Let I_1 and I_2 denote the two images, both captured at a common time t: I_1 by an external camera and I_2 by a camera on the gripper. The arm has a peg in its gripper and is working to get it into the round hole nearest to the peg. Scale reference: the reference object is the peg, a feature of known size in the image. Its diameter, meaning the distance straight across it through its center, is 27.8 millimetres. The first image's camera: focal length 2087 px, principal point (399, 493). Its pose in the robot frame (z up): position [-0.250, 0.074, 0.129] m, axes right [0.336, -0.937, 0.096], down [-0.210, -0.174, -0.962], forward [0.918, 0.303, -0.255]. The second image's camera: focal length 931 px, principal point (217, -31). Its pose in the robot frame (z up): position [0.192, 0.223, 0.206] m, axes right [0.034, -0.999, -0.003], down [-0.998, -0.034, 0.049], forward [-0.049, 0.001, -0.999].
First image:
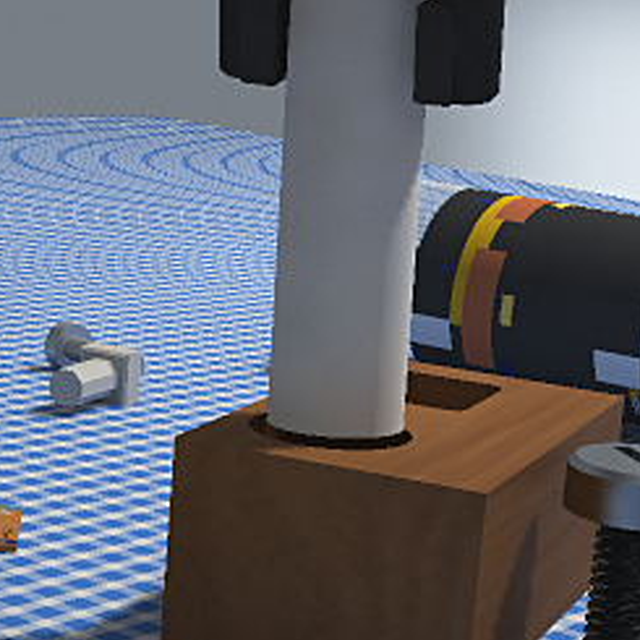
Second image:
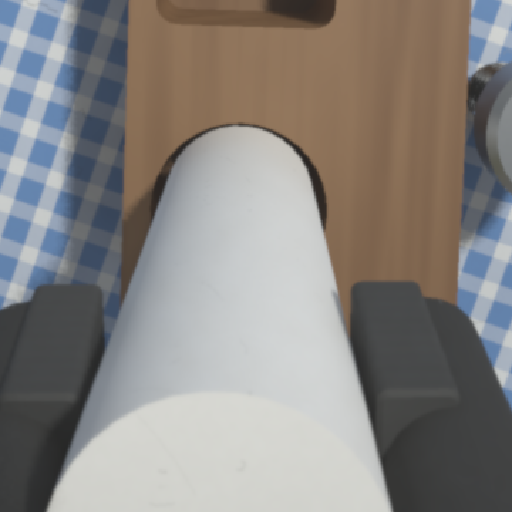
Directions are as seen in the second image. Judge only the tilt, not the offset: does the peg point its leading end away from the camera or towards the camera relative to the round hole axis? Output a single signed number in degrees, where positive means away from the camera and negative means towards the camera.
1
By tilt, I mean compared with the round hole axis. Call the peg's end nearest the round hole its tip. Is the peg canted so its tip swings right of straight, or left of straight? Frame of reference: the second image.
Right
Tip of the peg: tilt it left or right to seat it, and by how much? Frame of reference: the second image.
Left by 2°
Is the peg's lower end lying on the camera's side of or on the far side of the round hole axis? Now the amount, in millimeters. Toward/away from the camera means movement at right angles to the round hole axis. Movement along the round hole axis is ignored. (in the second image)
camera's side, 2 mm
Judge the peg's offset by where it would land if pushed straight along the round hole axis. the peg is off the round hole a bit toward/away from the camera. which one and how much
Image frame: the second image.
toward, 2 mm
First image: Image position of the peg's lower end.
(335, 423)
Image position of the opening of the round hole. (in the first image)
(330, 429)
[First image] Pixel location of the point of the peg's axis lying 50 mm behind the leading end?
(350, 177)
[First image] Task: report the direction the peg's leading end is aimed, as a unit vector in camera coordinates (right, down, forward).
[-0.07, 0.97, 0.22]
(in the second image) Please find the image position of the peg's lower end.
(239, 199)
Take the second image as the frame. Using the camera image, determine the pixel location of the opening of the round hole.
(238, 210)
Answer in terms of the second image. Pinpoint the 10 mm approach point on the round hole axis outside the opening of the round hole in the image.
(239, 228)
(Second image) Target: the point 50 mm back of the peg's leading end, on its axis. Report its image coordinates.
(233, 300)
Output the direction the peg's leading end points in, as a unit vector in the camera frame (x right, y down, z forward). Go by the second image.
[0.04, -0.03, 1.00]
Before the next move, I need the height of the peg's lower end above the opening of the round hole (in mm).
1 mm
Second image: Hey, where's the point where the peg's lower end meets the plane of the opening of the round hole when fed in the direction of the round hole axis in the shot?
(239, 198)
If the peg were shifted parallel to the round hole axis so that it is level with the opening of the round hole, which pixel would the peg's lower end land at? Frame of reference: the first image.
(334, 427)
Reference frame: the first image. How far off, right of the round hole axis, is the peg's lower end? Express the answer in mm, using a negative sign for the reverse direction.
1
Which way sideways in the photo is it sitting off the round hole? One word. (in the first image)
right
